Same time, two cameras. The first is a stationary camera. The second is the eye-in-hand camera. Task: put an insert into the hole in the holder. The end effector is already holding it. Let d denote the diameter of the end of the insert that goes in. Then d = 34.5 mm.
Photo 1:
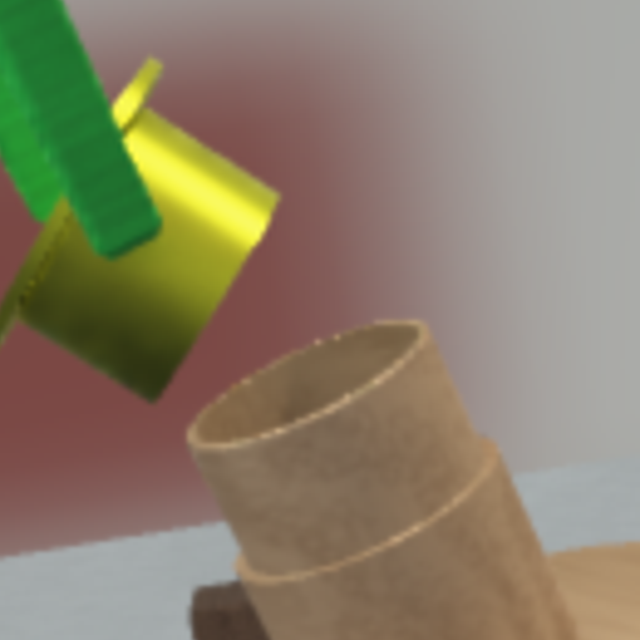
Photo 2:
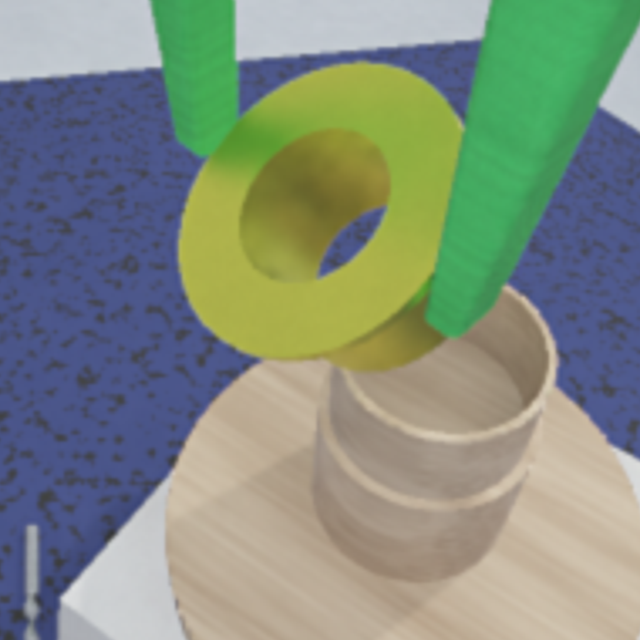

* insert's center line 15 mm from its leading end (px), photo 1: x=124, y=242
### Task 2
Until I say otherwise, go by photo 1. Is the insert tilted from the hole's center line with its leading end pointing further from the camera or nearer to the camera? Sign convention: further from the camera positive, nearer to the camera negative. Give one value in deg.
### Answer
-9
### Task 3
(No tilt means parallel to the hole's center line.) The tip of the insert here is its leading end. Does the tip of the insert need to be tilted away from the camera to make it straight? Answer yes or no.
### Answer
yes
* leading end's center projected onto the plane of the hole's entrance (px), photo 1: x=256, y=385
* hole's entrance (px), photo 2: x=445, y=346
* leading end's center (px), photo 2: x=382, y=272
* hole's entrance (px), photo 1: x=305, y=381
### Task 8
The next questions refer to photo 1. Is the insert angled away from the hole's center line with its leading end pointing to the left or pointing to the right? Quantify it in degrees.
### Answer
32° right
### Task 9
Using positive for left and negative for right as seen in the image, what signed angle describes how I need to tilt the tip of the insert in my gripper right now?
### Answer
32°
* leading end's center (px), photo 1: x=215, y=301
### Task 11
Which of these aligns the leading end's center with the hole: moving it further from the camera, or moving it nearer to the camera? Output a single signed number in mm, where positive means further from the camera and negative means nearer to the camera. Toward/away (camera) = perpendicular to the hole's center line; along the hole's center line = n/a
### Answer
-10.8
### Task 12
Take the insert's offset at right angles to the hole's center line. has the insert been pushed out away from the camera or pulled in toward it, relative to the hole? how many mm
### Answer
pushed out away from the camera, 10.8 mm
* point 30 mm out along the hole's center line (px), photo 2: x=475, y=223
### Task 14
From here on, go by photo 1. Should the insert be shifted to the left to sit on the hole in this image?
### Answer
No
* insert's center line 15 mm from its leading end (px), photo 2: x=341, y=232
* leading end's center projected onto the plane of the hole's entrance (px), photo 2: x=375, y=322
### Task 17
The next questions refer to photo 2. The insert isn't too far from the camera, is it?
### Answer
Yes, it is.
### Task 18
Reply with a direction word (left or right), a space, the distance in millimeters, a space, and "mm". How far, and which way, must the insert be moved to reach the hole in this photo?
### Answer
right 12.4 mm
